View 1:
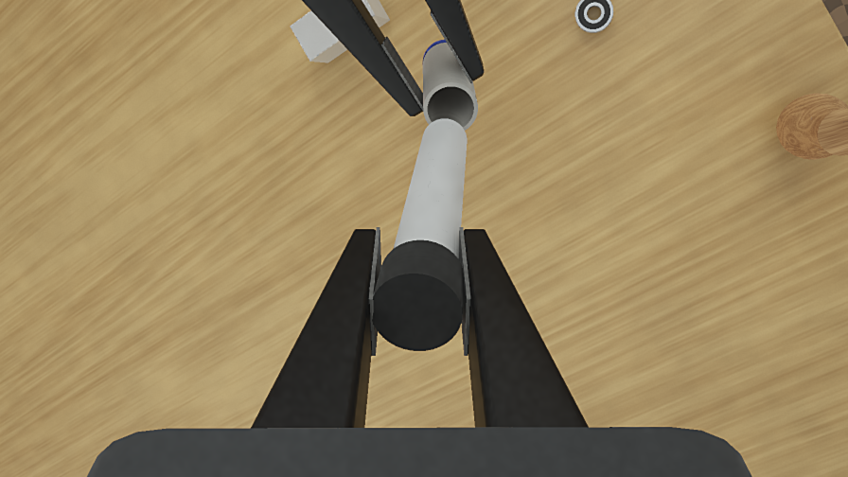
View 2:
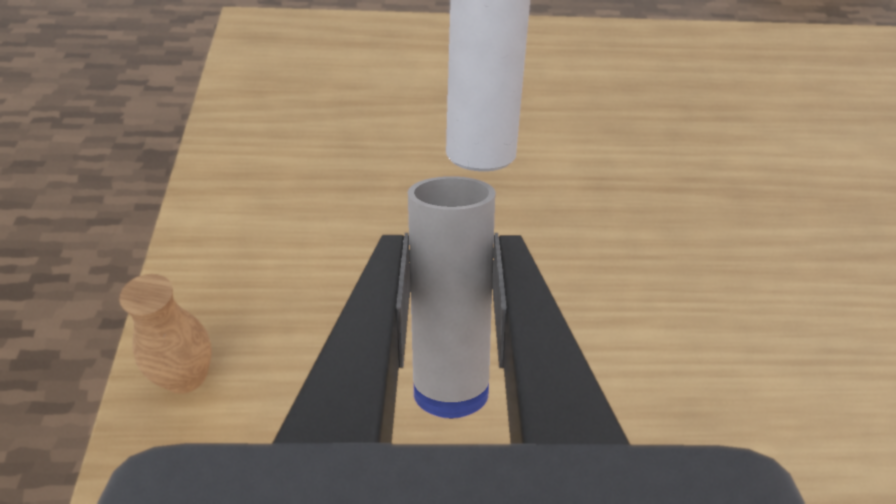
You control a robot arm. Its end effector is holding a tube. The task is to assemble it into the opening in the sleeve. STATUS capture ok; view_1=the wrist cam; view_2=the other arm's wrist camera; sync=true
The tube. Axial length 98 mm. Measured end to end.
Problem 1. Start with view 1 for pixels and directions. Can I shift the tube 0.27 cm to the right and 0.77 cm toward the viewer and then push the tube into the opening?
No. Swing the tube's rear end 4° to the right and 5° away from the viewer, pivoting on its tip. Then make that move, and push it straight in.
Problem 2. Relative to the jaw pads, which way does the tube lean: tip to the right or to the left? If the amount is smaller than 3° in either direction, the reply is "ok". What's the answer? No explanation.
Right
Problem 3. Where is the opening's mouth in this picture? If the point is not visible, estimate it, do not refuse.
(450, 109)
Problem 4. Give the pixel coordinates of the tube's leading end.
(444, 139)
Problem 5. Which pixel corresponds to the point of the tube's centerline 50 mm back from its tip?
(434, 204)
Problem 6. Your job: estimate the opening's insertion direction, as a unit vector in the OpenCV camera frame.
[-0.01, -0.53, 0.85]
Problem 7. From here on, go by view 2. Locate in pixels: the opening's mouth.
(451, 192)
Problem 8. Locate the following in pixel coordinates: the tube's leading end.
(480, 157)
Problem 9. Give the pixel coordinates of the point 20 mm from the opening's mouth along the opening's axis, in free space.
(451, 90)
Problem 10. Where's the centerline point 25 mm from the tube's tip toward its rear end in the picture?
(488, 30)
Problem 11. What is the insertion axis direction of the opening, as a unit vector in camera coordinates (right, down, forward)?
[0.00, 0.89, 0.45]
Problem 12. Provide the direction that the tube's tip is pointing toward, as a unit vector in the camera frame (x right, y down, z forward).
[-0.03, 0.83, 0.55]
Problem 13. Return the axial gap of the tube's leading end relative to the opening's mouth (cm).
0.52 cm
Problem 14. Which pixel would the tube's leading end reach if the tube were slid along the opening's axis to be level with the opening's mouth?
(480, 181)
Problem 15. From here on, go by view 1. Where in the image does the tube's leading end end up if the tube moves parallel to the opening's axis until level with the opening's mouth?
(444, 132)
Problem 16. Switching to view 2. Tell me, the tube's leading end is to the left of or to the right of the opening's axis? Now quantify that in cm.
Right, 0.57 cm
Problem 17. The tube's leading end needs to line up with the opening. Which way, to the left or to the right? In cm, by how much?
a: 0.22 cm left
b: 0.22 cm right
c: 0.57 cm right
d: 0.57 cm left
d
